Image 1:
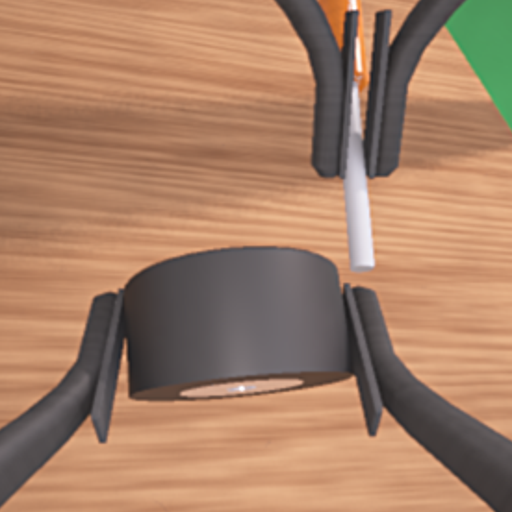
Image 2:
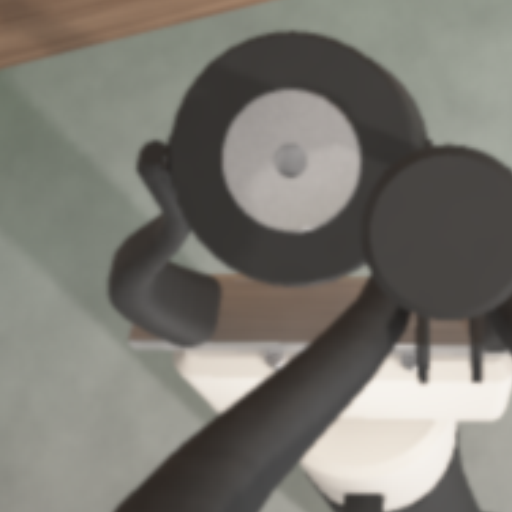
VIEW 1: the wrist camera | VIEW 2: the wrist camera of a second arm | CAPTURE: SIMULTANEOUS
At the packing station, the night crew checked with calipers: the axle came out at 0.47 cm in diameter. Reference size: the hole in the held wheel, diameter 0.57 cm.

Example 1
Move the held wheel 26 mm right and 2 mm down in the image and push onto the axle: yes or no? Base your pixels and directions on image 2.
No. Swing the held wheel's back end 4.1 degrees left, pivoting on its leading end. Then make that move, and guide it straight on.
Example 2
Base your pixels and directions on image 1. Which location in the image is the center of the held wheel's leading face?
[231, 281]
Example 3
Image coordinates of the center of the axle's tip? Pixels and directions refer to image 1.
[362, 268]
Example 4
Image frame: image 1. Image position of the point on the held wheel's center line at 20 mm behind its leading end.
[240, 380]
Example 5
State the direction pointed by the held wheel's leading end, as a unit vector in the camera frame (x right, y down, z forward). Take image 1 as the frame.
[-0.10, -0.96, 0.26]
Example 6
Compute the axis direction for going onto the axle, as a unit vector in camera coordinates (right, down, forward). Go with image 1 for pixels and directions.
[-0.02, -0.97, 0.26]
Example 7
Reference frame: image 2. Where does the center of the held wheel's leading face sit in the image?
[290, 160]
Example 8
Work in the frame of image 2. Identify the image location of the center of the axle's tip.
[448, 173]
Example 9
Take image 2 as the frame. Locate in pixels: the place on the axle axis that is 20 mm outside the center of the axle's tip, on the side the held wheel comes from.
[448, 169]
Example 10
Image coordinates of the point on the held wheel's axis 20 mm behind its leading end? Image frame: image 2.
[318, 158]
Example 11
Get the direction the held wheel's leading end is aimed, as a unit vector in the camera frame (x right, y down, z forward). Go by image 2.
[-0.09, 0.07, -0.99]
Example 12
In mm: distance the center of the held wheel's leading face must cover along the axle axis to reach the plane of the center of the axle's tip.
2 mm
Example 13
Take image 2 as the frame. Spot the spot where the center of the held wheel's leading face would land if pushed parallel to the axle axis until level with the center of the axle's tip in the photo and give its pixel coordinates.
[288, 160]
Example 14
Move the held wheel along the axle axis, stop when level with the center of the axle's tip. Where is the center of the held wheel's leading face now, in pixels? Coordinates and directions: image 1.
[231, 274]
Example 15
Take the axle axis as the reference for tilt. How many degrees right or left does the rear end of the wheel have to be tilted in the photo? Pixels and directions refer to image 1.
4.1° left.
